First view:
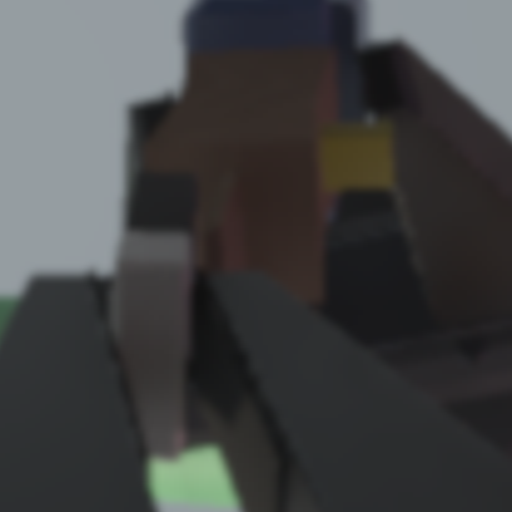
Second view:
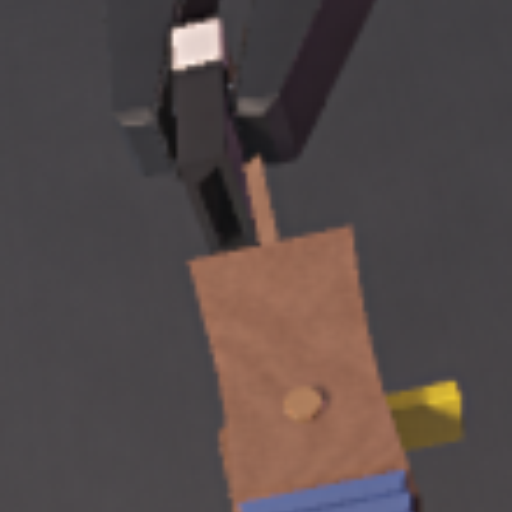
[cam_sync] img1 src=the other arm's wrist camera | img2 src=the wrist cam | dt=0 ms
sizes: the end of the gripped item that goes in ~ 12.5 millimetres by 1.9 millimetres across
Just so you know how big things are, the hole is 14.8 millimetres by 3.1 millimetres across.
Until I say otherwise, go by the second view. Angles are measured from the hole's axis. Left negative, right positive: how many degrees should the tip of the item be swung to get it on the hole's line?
5.5°
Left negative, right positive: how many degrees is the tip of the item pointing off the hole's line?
-5.5°
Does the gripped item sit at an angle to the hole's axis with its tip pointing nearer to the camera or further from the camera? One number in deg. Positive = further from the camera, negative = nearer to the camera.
-1.8
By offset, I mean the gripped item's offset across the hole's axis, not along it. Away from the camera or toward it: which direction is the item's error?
Toward the camera.
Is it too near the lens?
Yes
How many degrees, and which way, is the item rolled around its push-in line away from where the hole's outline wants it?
5.7° clockwise.
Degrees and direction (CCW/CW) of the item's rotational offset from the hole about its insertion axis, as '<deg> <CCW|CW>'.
5.7 CW
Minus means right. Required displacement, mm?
4.3 mm
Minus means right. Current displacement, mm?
-4.3 mm
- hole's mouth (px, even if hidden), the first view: (163, 261)
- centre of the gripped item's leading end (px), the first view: (215, 284)
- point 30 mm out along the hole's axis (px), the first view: (178, 165)
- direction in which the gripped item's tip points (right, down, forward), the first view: [-0.27, 0.33, -0.91]
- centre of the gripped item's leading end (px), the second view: (258, 194)
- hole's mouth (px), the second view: (222, 213)
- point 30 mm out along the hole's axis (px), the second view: (233, 419)
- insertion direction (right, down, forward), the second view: [-0.01, -0.78, 0.62]
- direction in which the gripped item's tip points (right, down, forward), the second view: [-0.11, -0.79, 0.60]
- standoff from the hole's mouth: 0.05 cm
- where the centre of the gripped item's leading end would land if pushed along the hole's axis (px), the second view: (258, 191)
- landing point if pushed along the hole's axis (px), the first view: (215, 286)
